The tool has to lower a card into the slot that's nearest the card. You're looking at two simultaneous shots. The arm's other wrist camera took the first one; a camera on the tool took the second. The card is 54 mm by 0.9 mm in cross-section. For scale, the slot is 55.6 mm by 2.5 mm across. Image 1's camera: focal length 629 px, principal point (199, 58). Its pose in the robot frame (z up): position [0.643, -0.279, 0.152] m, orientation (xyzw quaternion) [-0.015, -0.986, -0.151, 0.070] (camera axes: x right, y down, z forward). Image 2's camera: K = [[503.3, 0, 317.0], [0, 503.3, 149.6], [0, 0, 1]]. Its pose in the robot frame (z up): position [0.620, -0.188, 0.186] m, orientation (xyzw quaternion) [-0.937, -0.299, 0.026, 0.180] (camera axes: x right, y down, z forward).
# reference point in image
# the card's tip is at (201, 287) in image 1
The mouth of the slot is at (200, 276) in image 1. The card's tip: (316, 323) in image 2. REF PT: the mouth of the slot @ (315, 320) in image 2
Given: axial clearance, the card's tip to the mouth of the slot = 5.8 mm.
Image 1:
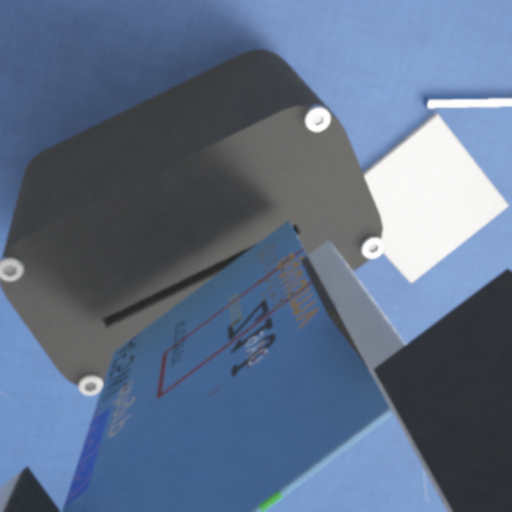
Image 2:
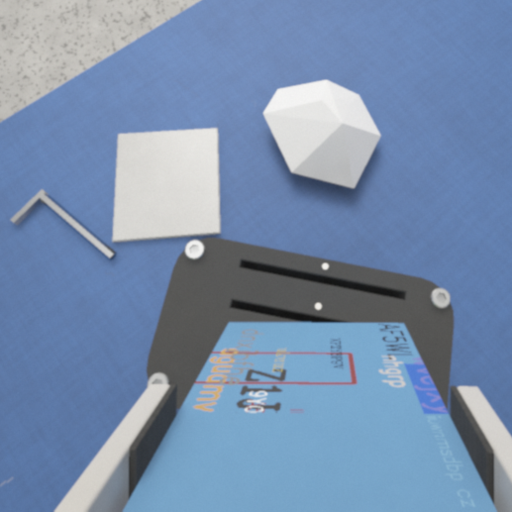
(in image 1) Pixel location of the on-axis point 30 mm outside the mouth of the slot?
(221, 364)
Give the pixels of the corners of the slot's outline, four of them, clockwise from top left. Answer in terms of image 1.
(101, 320), (296, 225), (299, 232), (106, 327)
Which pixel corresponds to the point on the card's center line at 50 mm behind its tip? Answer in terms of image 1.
(200, 390)
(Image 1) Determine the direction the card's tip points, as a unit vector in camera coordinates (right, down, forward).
[0.01, 0.01, 1.00]
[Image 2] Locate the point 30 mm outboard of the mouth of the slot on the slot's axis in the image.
(321, 316)
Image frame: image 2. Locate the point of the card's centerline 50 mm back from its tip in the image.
(313, 402)
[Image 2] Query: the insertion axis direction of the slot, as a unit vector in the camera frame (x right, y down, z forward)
[-0.06, 0.35, 0.93]
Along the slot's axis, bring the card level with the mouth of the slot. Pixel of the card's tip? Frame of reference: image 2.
(315, 324)
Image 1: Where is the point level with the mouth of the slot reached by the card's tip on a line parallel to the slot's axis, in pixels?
(198, 273)
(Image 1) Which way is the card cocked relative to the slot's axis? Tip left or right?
Right
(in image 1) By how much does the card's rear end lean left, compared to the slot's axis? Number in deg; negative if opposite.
5
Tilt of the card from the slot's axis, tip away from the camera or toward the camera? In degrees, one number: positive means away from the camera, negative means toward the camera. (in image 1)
20
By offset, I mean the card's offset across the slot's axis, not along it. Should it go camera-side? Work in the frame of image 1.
No.
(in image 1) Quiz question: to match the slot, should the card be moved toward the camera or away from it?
Away from it
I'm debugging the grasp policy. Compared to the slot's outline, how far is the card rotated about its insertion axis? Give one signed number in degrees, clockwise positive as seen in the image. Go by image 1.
-11°
